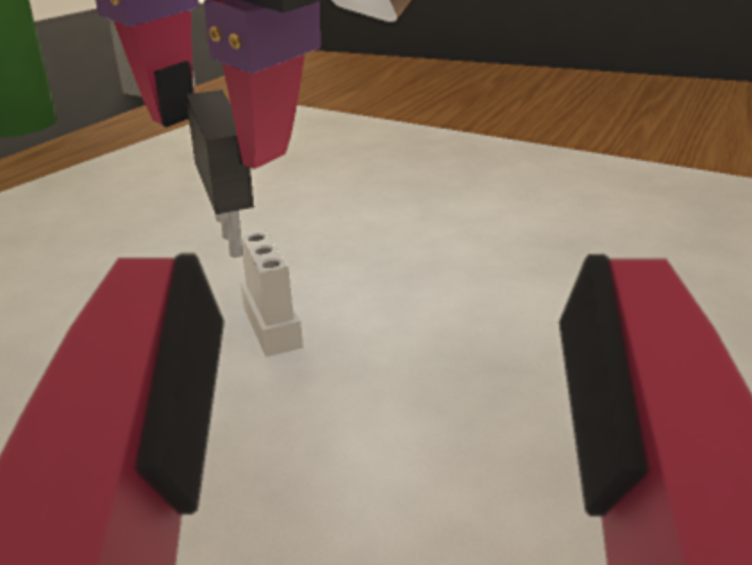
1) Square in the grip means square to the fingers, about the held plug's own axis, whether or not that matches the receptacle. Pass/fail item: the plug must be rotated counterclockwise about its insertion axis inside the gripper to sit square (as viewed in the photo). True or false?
True
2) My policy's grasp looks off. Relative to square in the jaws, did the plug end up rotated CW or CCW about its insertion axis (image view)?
CW
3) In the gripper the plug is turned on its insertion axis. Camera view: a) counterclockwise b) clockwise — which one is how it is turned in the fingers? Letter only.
b
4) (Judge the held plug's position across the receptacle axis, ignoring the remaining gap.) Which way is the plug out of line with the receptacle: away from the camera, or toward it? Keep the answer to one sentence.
It is out of line toward the camera.
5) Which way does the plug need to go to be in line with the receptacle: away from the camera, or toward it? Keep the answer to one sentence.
It needs to go away from the camera.
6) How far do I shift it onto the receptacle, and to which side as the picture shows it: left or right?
11.6 mm to the right
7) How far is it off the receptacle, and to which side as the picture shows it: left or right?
11.6 mm to the left
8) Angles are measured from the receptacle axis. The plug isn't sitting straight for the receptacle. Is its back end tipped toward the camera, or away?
Toward
